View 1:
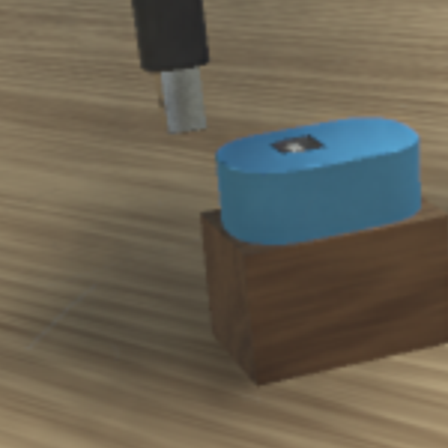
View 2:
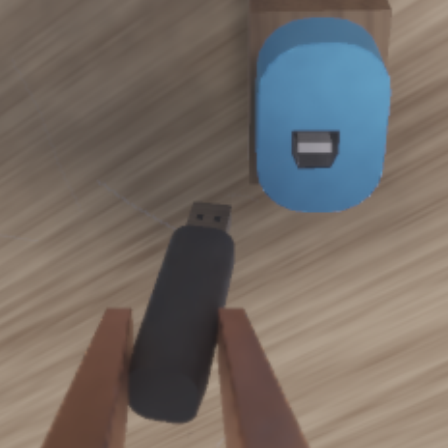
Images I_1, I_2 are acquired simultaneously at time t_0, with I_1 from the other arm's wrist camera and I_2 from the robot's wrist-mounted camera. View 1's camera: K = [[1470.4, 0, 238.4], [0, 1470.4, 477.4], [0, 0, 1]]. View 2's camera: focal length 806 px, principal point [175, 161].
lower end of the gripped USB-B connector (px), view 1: [184, 129]
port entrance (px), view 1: [296, 145]
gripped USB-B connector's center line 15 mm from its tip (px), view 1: [173, 51]
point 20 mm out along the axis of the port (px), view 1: [289, 36]
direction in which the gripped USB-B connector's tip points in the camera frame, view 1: [0.12, 0.92, 0.37]
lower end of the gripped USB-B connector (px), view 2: [212, 217]
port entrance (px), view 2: [315, 149]
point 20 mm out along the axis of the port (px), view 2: [324, 205]
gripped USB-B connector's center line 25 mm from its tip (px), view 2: [191, 292]
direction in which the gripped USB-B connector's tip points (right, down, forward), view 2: [0.19, -0.49, 0.85]
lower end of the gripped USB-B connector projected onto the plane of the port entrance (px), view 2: [212, 215]
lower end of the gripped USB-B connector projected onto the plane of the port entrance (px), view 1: [184, 133]
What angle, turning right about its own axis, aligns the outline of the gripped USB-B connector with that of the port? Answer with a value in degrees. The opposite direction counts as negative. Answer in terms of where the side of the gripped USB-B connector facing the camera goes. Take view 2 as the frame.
-2
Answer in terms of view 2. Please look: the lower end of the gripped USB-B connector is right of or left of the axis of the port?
left
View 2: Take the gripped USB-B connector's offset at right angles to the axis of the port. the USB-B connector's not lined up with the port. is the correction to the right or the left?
to the right
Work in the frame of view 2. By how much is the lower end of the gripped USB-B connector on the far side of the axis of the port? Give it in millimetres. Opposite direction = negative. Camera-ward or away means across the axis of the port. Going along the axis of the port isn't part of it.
15
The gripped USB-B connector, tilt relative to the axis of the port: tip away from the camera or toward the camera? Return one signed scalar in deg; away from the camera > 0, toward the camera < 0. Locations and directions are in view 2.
1
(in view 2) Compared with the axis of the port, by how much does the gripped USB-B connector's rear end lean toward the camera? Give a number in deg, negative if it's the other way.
1
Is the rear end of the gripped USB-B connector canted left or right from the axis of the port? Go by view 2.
left
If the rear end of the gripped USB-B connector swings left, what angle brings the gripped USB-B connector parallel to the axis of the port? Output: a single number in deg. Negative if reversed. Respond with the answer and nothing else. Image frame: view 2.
-7
